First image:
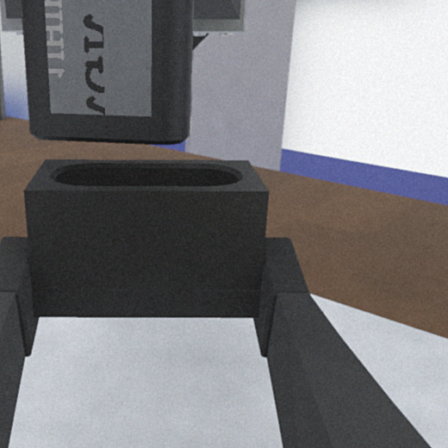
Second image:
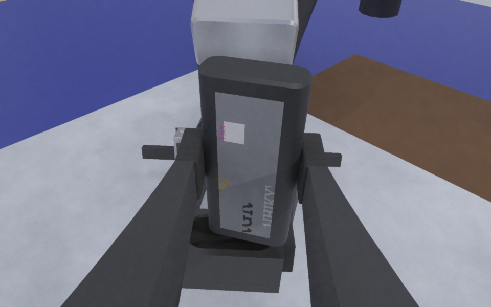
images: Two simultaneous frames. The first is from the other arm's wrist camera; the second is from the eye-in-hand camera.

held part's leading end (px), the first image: (109, 137)
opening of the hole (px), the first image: (146, 173)
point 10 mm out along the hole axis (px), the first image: (146, 118)
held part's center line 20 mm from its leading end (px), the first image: (107, 21)
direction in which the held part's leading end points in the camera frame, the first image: [0.00, 0.93, 0.38]
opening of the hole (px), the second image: (230, 231)
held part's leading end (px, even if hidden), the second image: (248, 229)
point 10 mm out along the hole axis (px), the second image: (230, 214)
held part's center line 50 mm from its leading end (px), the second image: (252, 118)
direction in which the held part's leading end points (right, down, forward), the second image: [-0.01, 0.76, 0.65]
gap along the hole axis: 6 mm
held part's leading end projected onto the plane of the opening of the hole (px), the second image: (247, 239)
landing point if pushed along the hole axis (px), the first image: (110, 169)

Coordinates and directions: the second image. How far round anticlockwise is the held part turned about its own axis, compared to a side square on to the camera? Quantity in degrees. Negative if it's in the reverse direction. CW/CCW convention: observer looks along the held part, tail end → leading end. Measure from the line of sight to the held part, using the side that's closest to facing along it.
-12

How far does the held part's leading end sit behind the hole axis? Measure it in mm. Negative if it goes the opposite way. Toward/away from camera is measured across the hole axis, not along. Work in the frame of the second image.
-3

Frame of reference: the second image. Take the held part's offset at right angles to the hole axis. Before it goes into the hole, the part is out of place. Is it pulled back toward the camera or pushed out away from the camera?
Pulled back

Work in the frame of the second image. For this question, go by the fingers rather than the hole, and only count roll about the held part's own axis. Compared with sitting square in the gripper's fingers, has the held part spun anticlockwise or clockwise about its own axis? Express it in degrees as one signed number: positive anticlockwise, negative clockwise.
-12

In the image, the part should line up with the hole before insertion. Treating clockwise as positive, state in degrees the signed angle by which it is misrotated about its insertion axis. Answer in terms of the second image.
+12°

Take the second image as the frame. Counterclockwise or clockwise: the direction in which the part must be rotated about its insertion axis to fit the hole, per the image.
counterclockwise

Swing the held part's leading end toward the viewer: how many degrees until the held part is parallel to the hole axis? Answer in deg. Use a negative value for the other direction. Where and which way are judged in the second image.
1
